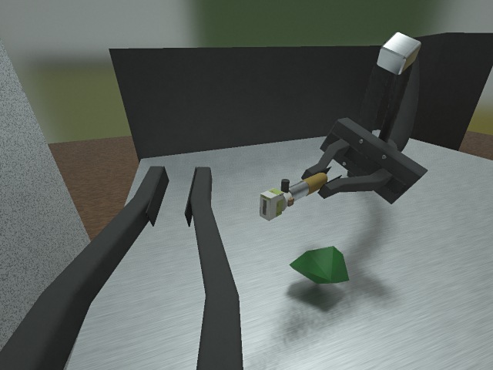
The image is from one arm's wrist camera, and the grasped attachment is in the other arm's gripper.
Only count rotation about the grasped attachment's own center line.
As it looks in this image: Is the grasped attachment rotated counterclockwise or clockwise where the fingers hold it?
Counterclockwise
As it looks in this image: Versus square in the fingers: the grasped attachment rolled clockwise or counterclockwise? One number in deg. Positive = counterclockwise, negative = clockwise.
24
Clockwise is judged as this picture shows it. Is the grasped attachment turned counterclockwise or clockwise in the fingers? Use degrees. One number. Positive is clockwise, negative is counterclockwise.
-24
